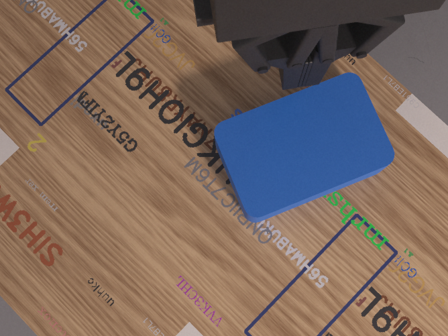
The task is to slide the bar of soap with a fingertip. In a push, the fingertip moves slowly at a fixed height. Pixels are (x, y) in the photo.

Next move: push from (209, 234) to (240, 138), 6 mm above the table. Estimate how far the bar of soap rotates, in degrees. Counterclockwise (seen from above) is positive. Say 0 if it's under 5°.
-29
